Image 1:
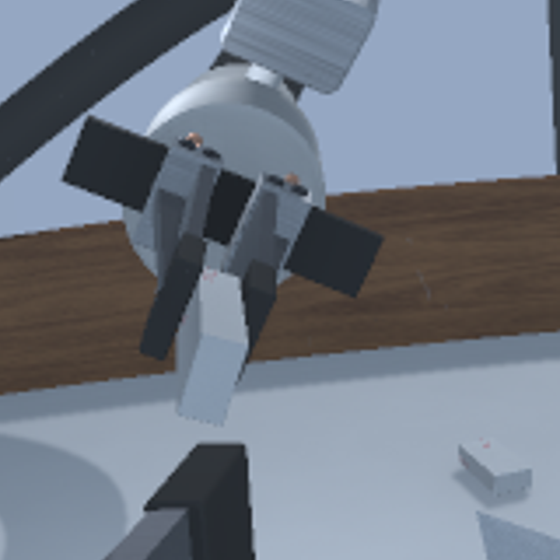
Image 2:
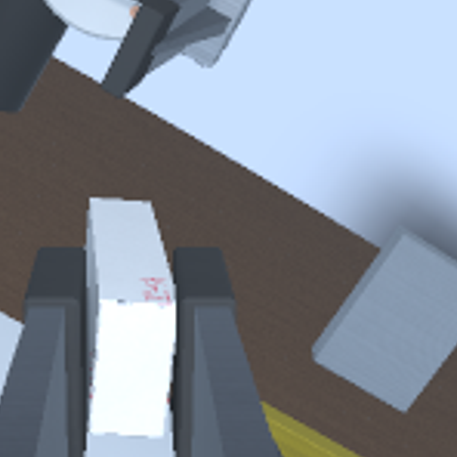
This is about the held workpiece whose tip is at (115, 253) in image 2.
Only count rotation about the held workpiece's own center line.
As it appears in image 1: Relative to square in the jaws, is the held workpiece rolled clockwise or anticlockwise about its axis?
Anticlockwise
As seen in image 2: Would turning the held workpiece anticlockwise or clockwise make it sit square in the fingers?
Anticlockwise
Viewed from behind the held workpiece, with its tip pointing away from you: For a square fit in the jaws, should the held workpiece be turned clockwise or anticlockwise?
Anticlockwise
